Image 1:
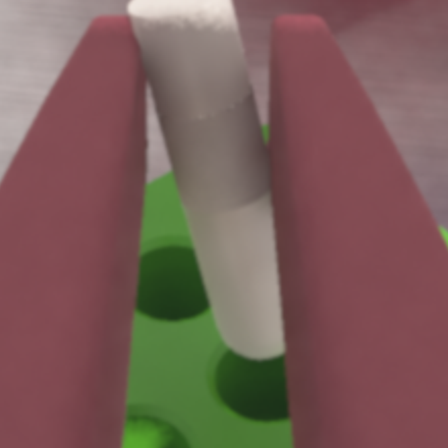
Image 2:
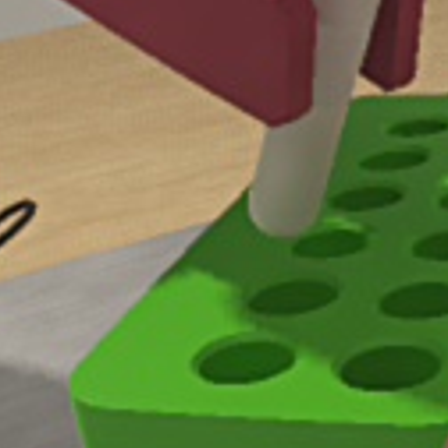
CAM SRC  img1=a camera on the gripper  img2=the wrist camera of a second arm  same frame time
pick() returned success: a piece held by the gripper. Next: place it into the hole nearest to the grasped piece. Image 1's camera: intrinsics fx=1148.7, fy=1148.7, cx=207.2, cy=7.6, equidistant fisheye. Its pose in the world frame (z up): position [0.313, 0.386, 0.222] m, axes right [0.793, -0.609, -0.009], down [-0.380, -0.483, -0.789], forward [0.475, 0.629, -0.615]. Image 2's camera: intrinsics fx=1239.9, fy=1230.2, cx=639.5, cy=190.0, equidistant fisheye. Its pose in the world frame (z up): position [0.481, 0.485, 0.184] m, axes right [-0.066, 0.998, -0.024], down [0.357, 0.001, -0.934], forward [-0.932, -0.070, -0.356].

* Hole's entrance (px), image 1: (266, 373)
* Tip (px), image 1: (268, 348)
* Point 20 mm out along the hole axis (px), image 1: (273, 248)
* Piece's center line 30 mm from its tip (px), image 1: (195, 68)
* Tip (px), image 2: (276, 232)
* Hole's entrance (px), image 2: (292, 292)
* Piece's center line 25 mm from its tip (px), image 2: (329, 35)
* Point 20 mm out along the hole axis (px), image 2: (270, 131)
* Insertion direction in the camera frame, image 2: [0.02, 0.93, 0.36]
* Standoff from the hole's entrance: 7.2 mm
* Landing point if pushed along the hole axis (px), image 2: (284, 288)
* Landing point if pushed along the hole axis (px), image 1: (266, 389)
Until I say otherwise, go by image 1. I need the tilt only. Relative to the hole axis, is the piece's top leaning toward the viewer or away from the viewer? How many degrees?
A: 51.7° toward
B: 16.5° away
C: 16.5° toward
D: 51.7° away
B
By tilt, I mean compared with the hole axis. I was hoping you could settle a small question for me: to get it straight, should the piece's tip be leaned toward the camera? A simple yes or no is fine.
No
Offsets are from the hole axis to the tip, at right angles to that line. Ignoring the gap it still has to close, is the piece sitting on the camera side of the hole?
Yes
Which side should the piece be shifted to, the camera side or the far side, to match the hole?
The far side, 1.9 mm.
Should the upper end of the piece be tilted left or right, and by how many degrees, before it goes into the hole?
Right, 13.9 degrees
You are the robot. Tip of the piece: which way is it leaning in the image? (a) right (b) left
a
